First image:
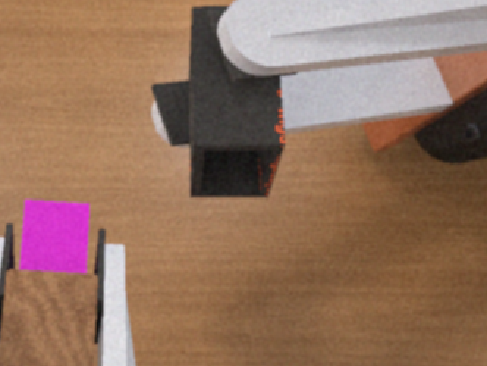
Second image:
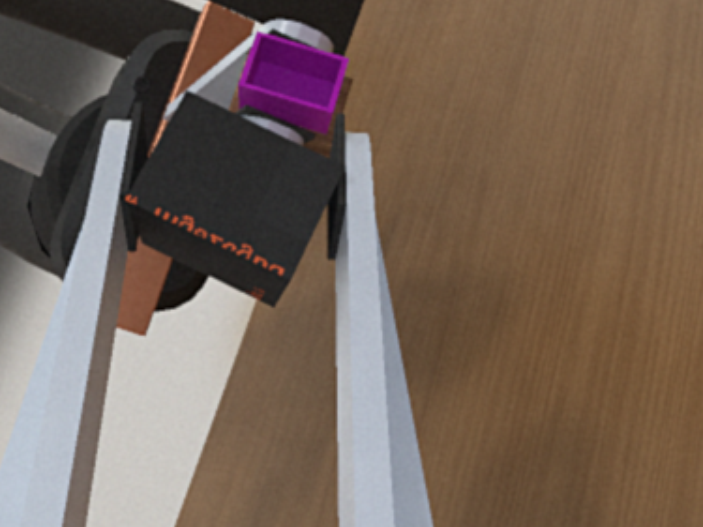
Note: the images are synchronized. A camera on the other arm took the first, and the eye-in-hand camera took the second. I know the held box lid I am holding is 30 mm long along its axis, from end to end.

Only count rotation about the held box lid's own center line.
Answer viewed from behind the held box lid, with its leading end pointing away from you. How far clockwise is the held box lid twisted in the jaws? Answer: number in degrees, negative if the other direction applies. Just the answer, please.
23.2
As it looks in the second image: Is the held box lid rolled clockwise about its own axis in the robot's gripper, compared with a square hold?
Yes
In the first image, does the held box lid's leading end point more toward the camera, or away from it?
Toward
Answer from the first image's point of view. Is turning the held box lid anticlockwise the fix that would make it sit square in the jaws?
No
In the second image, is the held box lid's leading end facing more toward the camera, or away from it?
Away
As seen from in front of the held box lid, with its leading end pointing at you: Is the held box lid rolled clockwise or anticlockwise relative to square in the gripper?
Anticlockwise
